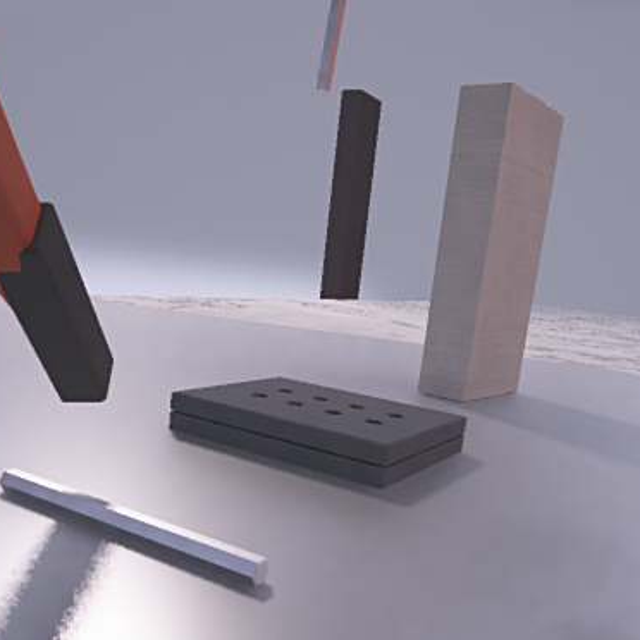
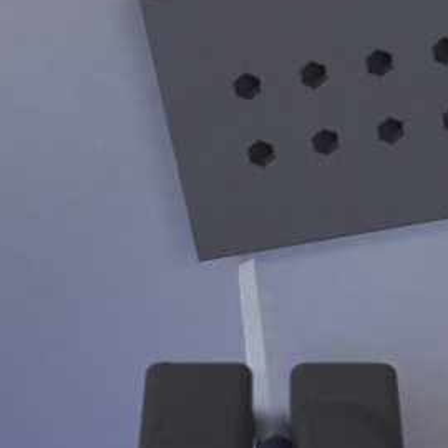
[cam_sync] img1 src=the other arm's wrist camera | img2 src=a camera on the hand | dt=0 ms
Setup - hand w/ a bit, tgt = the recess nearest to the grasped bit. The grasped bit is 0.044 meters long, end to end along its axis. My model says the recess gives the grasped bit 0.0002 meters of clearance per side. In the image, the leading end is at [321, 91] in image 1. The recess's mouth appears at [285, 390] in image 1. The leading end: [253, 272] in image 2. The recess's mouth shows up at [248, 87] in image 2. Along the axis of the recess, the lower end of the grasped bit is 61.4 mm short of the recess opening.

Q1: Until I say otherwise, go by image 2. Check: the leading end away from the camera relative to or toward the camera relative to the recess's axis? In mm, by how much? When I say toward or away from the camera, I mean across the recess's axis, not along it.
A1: Toward, 0.3 mm

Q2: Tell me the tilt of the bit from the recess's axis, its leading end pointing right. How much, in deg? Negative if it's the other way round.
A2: -3

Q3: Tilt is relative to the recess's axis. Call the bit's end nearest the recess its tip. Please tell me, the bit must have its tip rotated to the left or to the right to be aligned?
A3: To the right.

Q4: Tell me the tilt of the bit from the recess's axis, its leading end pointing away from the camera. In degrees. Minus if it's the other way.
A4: +4

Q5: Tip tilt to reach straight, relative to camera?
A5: 4° toward the camera.

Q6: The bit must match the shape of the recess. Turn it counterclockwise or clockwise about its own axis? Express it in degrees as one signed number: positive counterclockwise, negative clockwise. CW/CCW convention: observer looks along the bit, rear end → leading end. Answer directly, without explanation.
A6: +11
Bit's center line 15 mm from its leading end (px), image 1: [335, 10]
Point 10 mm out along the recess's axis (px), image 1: [290, 345]
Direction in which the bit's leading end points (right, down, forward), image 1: [-0.19, 0.96, 0.20]
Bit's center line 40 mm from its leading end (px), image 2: [271, 433]
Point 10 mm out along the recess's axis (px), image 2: [247, 112]
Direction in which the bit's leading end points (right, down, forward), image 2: [-0.07, -0.45, 0.89]
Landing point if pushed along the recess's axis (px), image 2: [257, 85]
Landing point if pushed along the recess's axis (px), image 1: [290, 391]
